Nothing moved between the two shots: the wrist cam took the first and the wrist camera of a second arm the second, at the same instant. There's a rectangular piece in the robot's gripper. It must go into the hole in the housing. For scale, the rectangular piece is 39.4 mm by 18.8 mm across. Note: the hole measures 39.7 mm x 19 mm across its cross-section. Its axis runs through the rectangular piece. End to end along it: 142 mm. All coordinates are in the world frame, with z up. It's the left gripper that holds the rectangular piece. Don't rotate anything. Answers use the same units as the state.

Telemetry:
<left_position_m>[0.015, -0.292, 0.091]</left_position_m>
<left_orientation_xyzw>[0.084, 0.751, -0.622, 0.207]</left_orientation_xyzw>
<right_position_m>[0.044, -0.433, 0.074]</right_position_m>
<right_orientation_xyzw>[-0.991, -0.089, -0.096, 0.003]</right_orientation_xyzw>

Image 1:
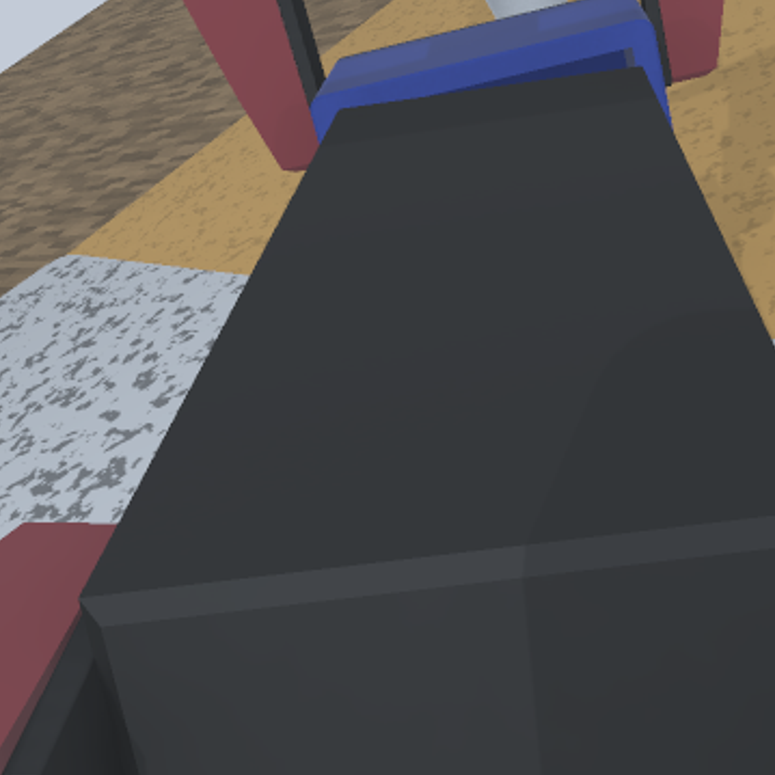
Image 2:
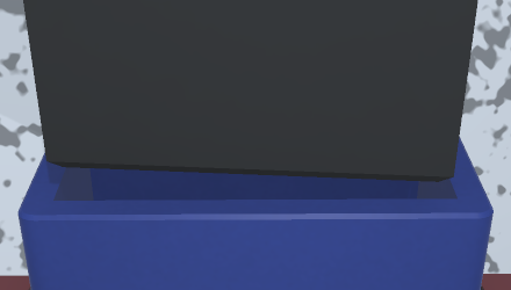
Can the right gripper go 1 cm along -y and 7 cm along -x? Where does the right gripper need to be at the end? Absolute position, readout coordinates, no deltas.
[-0.026, -0.443, 0.074]

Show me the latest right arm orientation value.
[-0.991, -0.089, -0.096, 0.003]
